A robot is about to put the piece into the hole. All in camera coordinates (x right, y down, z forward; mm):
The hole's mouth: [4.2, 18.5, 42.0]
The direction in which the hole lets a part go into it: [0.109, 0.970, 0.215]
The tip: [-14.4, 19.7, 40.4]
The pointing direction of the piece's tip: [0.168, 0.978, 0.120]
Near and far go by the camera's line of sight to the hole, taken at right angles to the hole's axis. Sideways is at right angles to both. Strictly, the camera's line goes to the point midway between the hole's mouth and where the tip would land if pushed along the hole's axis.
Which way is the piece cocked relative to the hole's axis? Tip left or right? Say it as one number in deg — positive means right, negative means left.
+2
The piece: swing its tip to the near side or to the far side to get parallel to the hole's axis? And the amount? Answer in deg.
far side, 6 deg
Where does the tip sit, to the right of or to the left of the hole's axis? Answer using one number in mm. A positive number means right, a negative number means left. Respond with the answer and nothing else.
-18.5
